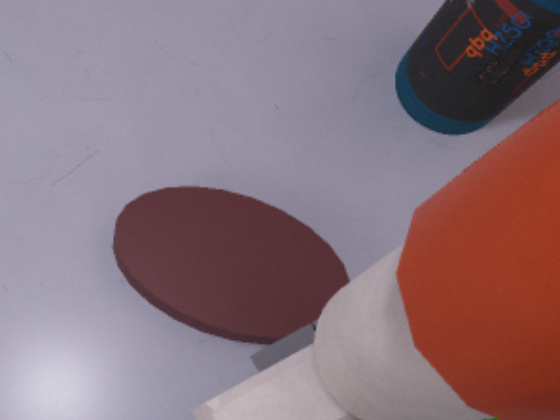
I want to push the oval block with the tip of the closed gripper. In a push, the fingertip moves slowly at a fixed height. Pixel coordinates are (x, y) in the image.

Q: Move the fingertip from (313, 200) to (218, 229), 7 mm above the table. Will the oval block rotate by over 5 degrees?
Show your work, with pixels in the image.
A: In the image, it goes mostly left.
The center of mass is at (227, 265).
The push's line passes above the center of mass.
Pushing left, above the center of mass, turns it counterclockwise.
Answer: Yes.
